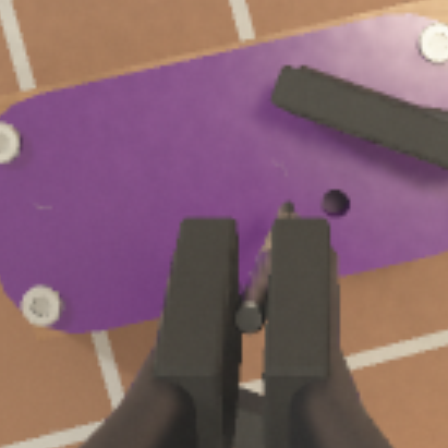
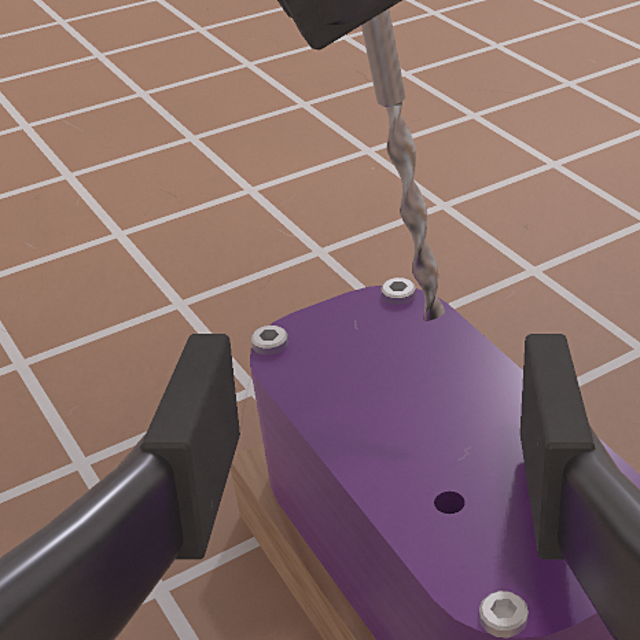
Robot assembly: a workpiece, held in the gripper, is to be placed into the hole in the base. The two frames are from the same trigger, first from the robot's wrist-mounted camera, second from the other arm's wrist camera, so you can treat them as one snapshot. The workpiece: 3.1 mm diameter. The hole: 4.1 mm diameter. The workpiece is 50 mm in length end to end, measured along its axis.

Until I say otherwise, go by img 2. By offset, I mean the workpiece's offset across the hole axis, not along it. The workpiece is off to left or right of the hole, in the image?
Left
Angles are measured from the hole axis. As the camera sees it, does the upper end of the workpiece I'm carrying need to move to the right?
Yes
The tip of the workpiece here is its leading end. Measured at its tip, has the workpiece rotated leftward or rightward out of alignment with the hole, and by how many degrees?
Rightward, 8.4°
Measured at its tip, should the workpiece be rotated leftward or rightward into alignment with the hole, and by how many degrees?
Leftward, 8.4°
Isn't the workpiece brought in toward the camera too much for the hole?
No
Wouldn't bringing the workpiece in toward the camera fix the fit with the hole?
Yes
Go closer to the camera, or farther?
Closer.
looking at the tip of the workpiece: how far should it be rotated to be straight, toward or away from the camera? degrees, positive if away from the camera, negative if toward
+1.5°
